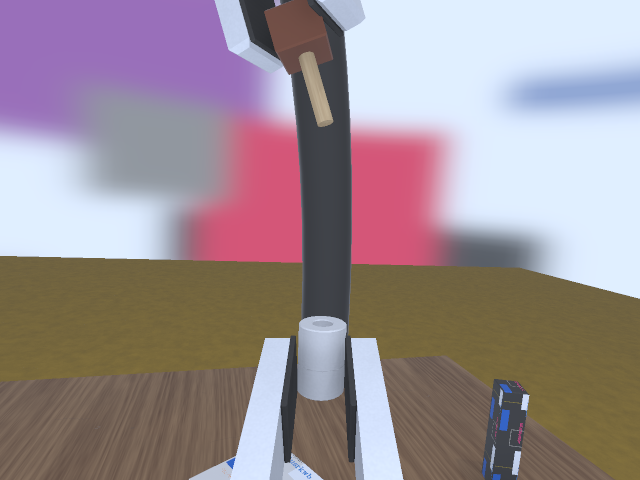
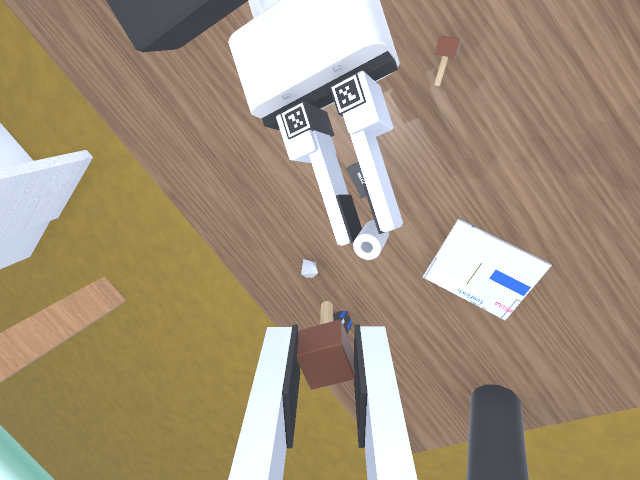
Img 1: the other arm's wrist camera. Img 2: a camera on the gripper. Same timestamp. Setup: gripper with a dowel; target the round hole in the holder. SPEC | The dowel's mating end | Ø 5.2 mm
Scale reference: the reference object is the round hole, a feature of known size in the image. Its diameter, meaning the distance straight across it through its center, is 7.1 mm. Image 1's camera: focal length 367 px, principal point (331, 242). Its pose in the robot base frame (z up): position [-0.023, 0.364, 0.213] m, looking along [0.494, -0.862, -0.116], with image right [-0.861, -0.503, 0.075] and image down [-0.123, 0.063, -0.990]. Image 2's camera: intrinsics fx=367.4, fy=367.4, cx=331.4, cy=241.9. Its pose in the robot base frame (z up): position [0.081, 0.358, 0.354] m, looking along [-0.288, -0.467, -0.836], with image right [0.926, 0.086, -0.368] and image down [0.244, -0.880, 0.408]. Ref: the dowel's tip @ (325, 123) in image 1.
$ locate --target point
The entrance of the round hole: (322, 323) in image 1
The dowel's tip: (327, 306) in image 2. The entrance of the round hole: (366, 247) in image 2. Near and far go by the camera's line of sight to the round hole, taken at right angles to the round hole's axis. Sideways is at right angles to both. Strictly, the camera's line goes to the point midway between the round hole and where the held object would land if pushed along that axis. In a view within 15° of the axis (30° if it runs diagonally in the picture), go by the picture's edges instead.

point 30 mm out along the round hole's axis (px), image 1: (326, 236)
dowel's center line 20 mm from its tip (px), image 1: (308, 63)
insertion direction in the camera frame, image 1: [-0.04, 0.99, 0.11]
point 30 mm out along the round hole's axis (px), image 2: (351, 272)
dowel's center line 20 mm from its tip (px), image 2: (326, 337)
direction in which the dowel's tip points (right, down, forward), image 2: [0.00, -0.41, 0.91]
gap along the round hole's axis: 66.6 mm
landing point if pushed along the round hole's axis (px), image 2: (367, 242)
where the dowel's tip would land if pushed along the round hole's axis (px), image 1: (318, 325)
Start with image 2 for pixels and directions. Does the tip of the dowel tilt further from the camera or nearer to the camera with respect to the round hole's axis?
further
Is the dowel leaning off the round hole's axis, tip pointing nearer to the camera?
no
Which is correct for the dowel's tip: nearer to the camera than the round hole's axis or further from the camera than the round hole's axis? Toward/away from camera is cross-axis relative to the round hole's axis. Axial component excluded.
nearer
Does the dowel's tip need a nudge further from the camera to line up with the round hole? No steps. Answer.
yes
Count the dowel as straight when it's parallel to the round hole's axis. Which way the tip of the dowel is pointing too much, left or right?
It points too much to the left.
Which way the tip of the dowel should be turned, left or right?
It should be turned to the right.
